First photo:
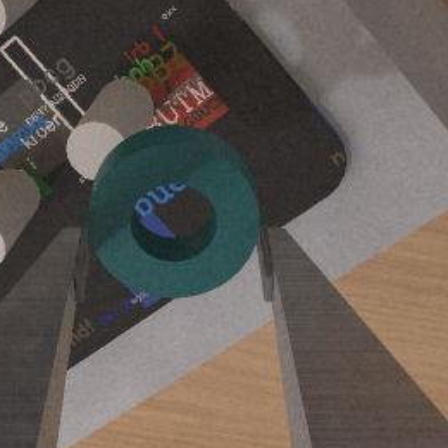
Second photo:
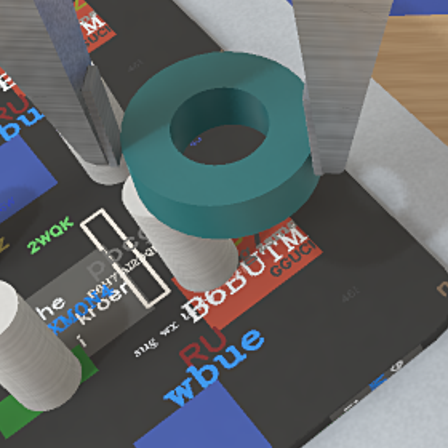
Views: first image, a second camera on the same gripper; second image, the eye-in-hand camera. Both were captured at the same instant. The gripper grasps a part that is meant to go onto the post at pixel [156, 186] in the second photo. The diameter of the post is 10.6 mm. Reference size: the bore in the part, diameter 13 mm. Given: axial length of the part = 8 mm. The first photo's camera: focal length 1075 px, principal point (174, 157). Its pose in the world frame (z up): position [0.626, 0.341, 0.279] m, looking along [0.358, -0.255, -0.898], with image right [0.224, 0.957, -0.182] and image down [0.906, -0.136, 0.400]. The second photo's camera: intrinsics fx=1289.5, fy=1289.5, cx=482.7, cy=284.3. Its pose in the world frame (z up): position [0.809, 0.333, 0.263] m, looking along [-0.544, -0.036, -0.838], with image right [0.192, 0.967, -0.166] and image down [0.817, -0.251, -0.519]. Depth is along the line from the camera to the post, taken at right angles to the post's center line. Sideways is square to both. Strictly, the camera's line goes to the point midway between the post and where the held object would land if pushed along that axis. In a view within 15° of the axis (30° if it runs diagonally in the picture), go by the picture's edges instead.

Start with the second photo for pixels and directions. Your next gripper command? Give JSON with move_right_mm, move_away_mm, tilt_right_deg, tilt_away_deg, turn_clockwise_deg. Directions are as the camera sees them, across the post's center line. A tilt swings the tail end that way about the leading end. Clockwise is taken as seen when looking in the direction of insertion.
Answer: {"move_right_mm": -10.4, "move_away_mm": 10.6, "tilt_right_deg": -9, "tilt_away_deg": 5, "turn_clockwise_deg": 0}

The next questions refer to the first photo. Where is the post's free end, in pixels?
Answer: (97, 151)

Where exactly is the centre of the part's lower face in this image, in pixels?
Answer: (173, 200)

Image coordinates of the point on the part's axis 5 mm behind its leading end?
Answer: (173, 215)

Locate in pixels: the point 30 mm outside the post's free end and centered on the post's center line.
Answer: (44, 237)

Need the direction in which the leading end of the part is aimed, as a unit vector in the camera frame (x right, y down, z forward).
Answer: [0.00, -0.40, 0.92]

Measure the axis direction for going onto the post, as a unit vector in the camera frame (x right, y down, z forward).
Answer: [0.18, -0.40, 0.90]

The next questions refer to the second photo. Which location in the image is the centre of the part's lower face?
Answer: (228, 161)

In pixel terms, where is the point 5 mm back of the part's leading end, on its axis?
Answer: (223, 139)

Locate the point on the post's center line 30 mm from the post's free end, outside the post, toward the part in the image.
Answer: (66, 47)

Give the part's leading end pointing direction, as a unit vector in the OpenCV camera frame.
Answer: [-0.02, 0.53, 0.85]

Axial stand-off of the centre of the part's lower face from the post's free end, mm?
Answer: 8.8 mm

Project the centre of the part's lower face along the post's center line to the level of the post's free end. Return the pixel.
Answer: (249, 198)

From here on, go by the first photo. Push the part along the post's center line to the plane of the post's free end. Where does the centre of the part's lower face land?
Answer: (183, 177)
